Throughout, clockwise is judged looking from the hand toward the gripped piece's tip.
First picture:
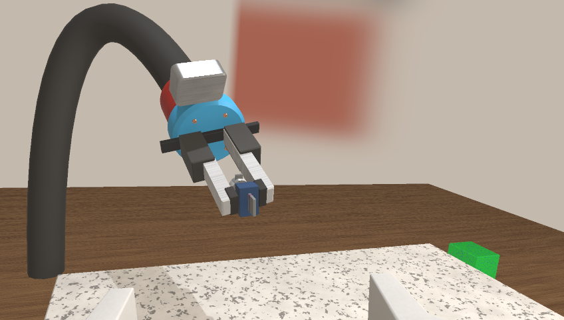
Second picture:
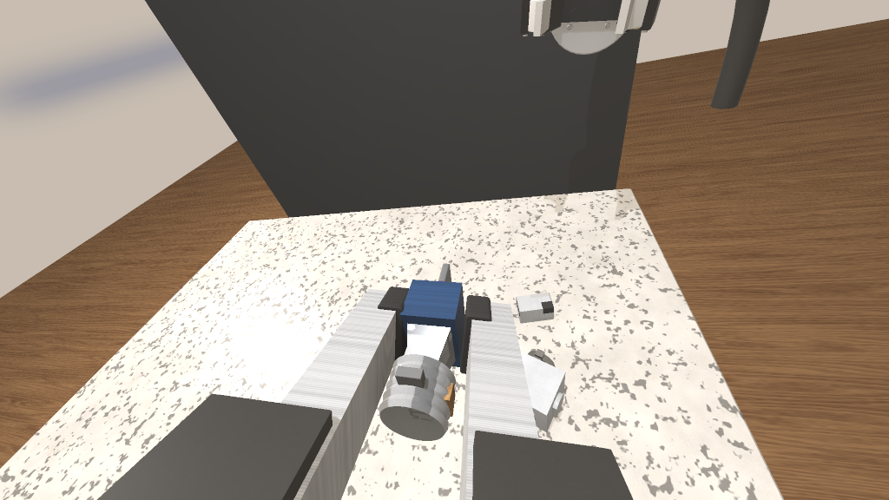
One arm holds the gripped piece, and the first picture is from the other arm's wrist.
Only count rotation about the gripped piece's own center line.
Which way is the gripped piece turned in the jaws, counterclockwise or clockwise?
Counterclockwise
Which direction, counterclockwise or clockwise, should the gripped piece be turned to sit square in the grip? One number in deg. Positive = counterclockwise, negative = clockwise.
-7
